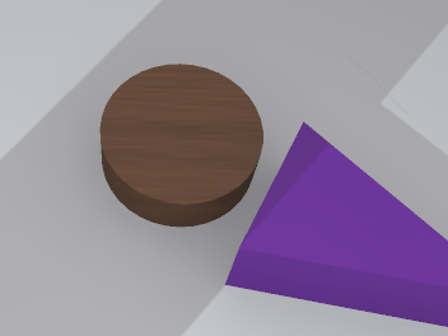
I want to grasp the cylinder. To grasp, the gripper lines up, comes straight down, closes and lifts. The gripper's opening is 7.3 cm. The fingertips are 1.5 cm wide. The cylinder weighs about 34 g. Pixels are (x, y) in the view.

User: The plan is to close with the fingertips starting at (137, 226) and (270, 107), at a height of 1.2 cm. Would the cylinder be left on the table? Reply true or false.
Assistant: false
